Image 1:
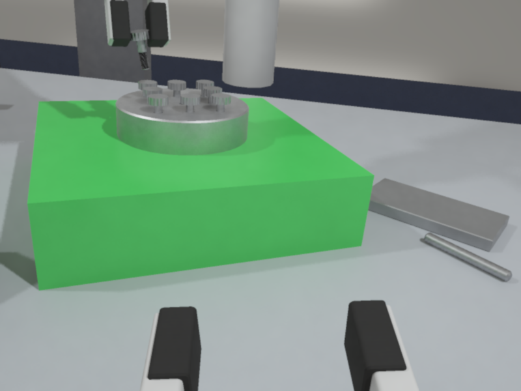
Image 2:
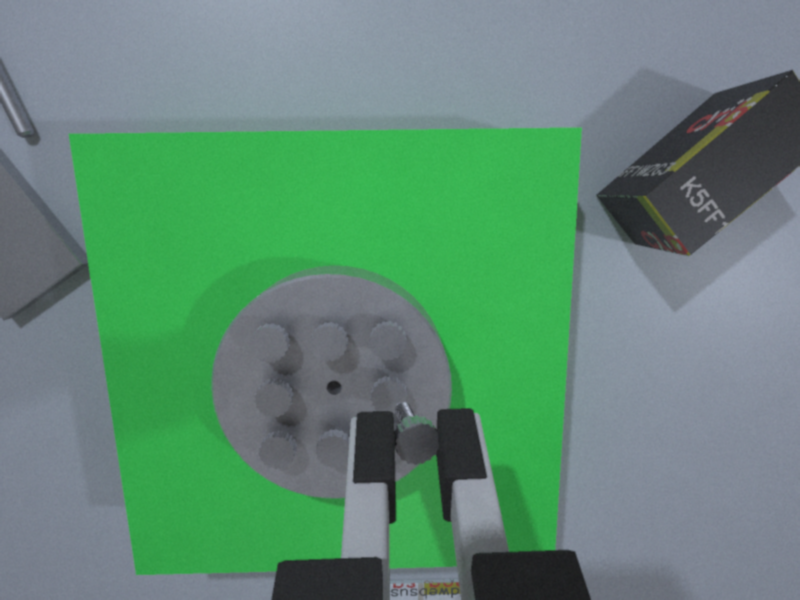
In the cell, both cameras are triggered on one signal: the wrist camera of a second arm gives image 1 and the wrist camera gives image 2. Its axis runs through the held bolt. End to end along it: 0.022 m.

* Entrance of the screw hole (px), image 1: [183, 103]
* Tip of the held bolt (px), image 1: [145, 68]
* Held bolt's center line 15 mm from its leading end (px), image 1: [140, 42]
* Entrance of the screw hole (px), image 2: [334, 387]
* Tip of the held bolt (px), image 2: [402, 408]
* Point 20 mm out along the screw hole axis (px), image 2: [326, 413]
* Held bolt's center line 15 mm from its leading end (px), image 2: [412, 432]
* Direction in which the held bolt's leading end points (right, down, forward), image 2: [-0.18, -0.21, 0.96]
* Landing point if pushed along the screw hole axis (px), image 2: [400, 381]
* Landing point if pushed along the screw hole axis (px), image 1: [146, 105]
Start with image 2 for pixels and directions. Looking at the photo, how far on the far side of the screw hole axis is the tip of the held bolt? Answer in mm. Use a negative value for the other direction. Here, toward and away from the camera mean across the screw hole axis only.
-4.9
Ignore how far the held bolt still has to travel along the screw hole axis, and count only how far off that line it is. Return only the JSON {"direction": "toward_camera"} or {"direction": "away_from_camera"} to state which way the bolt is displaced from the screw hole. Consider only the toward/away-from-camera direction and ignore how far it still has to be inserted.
{"direction": "toward_camera"}
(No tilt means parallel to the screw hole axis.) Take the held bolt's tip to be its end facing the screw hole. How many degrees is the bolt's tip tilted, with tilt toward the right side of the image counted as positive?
-9.4°
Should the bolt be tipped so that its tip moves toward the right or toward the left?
Its tip should move toward the right.
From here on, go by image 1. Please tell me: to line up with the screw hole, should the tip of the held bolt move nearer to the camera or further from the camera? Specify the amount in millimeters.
Further, 6.0 mm
